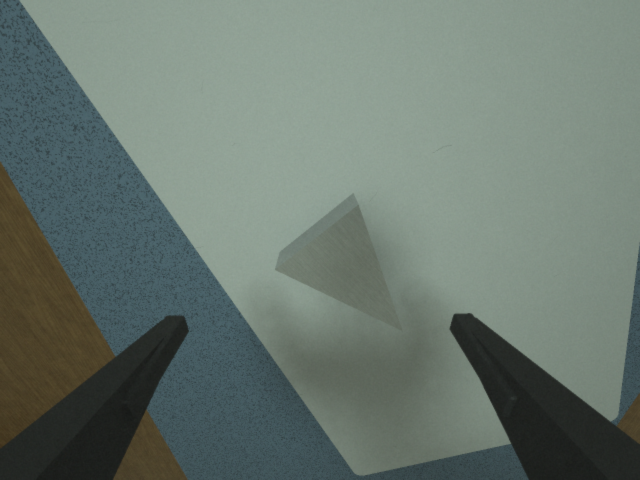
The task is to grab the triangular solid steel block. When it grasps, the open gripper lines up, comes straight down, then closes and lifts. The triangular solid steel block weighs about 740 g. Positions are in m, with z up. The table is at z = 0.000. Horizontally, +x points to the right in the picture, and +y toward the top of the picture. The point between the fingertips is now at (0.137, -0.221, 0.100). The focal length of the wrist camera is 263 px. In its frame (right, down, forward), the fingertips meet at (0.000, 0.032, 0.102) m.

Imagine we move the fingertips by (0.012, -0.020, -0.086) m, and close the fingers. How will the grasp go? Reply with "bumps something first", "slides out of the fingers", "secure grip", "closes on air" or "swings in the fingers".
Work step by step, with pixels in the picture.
Open fingertips: (264, 257) and (407, 256)
Their height above the table: 0.013 m
Way in: clear.
The fingers overlap it by 0.012 m from their tips.
Width at the pads: 0.072 m
Once gripped, the pads press on it about 10° from head-on.
Weight: about 740 g
Center of mass: (345, 264), 0.016 m horizontally from the middle of where it's gripped
The pads can hold that.
Answer: secure grip
